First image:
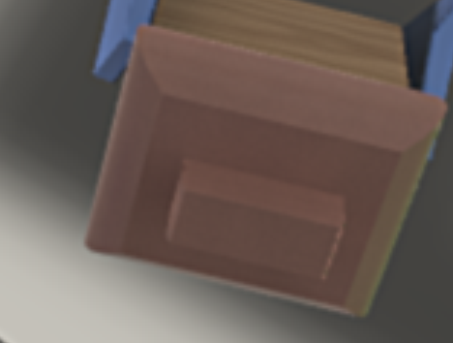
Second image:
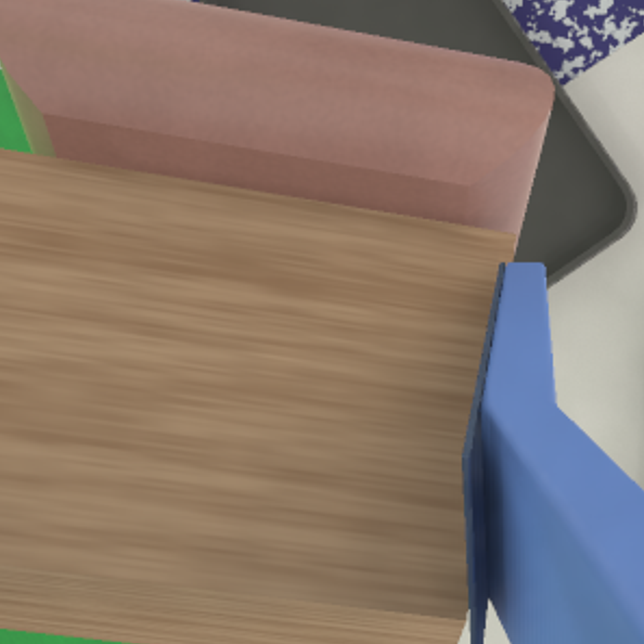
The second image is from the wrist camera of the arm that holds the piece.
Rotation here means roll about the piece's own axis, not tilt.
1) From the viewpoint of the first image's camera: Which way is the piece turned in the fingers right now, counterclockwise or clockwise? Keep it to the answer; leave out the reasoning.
Counterclockwise
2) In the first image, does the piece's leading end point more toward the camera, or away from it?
Toward
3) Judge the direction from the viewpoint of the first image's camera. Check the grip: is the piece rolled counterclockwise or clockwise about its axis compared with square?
Counterclockwise
